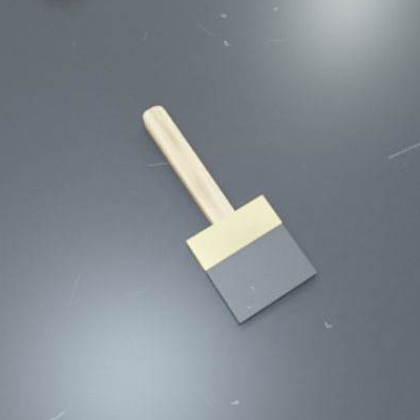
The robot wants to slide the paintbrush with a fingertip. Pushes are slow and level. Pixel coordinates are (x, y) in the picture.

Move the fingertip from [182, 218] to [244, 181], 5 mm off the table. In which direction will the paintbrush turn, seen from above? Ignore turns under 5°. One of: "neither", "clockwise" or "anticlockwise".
clockwise
